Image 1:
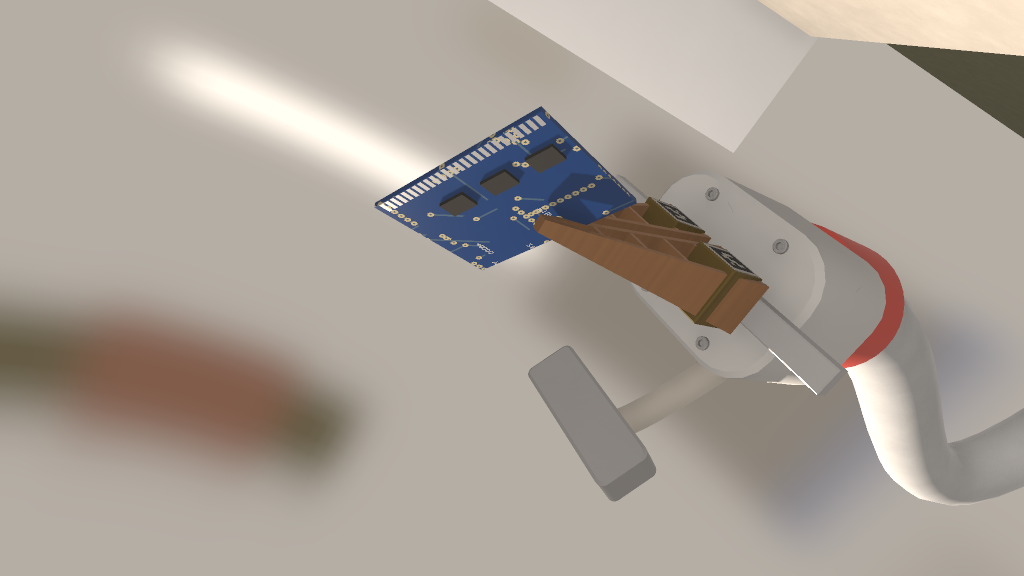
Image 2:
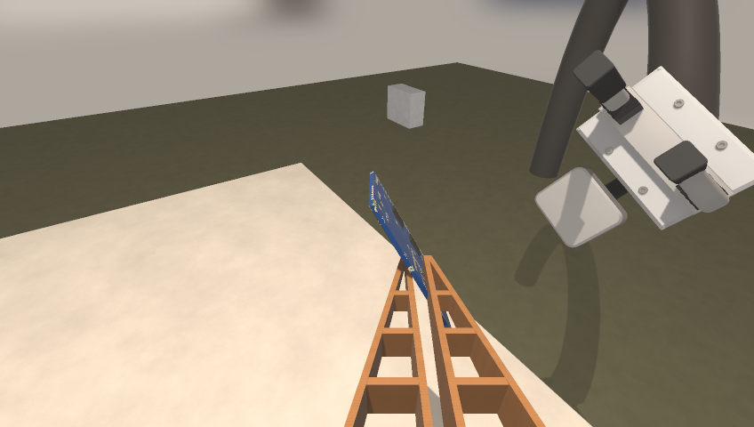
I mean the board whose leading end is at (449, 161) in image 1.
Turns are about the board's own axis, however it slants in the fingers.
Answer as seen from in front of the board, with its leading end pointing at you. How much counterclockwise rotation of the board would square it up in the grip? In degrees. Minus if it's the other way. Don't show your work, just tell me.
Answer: 30

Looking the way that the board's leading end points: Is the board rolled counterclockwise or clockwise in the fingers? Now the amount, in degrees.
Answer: counterclockwise, 30°

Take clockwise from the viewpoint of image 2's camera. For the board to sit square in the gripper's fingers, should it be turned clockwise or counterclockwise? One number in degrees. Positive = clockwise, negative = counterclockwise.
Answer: 30

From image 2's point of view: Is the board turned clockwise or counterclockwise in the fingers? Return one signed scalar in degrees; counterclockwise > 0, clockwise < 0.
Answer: 30
